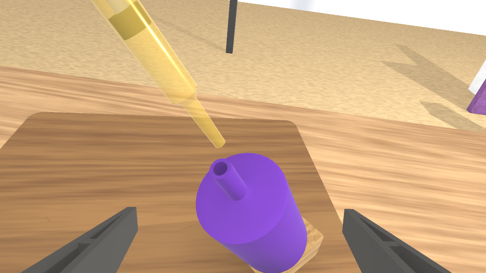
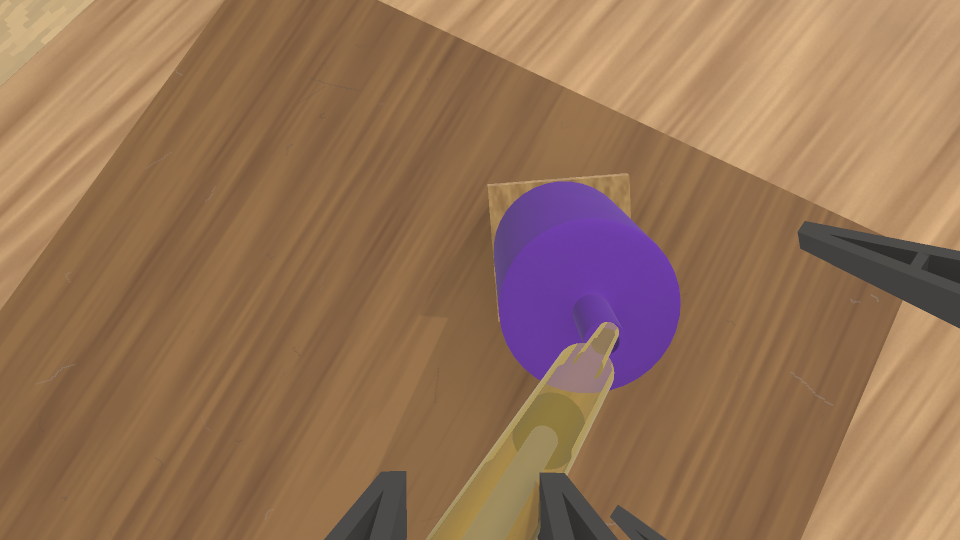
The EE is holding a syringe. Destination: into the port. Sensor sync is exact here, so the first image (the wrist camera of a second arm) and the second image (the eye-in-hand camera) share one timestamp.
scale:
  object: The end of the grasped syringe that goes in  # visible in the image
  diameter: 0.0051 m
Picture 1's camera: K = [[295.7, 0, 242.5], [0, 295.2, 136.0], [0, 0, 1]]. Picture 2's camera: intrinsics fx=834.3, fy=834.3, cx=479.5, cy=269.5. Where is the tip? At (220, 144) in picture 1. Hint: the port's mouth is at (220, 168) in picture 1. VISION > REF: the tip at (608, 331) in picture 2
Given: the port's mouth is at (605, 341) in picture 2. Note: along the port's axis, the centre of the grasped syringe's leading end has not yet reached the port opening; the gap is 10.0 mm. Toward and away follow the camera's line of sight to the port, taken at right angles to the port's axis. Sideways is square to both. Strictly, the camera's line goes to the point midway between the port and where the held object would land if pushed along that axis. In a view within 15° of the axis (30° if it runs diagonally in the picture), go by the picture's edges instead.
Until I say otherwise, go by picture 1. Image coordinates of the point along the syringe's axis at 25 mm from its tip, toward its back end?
(179, 88)

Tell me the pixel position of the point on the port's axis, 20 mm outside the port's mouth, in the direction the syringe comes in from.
(198, 139)

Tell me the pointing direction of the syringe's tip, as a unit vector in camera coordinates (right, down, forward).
[0.46, 0.70, 0.55]

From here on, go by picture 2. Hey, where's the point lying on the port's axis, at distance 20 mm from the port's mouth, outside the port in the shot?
(621, 376)

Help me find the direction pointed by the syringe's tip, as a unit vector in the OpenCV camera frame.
[0.32, -0.22, 0.92]

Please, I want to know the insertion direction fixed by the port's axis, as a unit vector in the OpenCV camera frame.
[0.00, -0.23, 0.97]

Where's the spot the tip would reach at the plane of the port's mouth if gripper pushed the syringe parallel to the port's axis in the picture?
(600, 316)

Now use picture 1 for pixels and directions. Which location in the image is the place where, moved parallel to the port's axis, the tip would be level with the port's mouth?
(229, 157)

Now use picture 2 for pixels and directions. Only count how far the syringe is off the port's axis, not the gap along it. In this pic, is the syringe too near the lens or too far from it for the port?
Too near

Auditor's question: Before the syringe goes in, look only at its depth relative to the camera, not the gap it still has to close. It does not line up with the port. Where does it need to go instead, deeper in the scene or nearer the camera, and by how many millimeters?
Deeper in the scene, 5 mm

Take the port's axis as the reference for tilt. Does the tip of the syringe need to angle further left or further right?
Further left

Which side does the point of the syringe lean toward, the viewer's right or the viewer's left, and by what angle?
The viewer's right, 16°

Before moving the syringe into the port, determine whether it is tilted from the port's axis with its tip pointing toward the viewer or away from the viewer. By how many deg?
9° away

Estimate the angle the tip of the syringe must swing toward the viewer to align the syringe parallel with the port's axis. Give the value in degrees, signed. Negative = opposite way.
9

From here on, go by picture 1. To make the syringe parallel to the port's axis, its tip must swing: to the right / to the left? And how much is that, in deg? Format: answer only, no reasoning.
1° left

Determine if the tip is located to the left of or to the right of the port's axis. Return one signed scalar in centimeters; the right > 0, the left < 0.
0.5

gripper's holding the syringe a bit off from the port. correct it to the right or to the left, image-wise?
to the left
